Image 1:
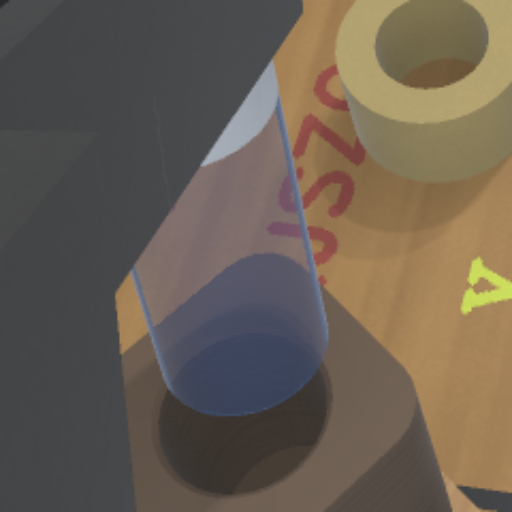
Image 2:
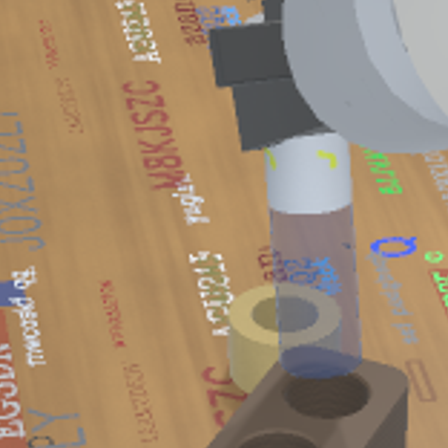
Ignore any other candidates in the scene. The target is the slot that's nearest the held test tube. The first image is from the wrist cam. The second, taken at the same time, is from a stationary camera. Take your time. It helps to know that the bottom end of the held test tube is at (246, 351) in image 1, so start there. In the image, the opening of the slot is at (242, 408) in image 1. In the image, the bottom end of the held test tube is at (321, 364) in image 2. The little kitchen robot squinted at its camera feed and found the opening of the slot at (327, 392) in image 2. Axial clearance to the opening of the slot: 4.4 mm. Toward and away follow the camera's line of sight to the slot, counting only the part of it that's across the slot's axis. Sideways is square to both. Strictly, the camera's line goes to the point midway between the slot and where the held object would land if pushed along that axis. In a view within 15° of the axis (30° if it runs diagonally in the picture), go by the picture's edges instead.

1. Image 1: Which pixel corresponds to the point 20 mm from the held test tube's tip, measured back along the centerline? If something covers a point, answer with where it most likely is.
(219, 243)
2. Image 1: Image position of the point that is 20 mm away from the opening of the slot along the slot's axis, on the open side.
(206, 339)
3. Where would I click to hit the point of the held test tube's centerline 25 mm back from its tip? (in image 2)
(315, 269)
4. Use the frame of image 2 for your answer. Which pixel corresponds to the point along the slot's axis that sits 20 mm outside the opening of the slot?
(327, 324)
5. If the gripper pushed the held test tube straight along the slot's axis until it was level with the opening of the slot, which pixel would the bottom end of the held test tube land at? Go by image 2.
(321, 379)
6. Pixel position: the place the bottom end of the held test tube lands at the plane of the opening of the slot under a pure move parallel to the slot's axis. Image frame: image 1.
(254, 366)
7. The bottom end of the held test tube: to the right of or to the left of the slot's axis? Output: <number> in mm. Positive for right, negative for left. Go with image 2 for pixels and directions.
-1
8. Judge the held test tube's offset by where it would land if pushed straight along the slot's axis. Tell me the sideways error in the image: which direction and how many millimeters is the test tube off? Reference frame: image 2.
Left, 1 mm
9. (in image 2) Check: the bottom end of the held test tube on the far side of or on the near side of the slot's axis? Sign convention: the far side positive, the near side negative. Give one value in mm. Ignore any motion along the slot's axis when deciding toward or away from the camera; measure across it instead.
5
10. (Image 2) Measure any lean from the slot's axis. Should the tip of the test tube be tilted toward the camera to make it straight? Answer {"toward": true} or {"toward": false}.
{"toward": false}
